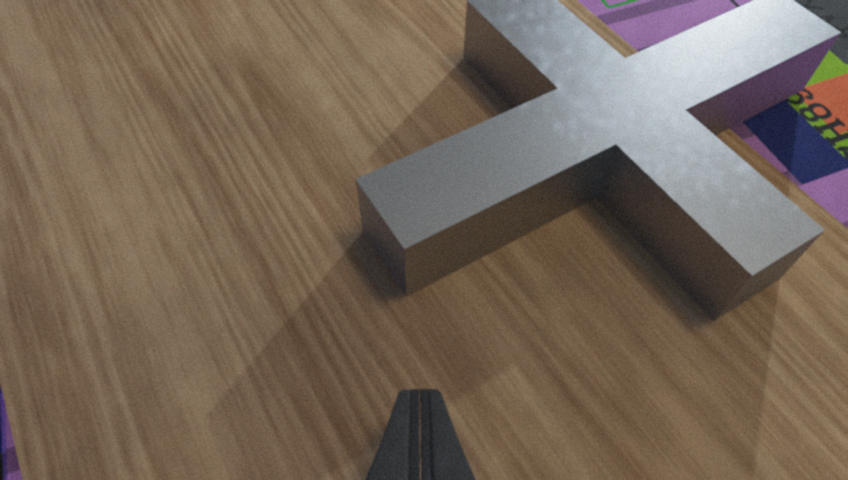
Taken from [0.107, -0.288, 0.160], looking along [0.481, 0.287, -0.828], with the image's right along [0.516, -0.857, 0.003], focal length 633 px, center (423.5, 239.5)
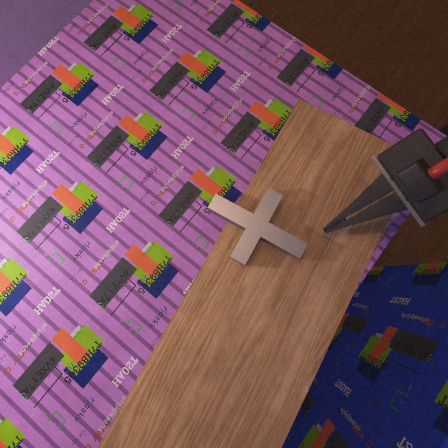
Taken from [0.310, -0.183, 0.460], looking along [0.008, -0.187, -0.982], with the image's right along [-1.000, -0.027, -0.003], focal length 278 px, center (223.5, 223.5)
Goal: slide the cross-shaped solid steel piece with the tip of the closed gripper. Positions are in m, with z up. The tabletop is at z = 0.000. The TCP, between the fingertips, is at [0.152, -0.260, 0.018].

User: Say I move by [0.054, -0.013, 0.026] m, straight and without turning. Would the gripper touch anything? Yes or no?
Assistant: No
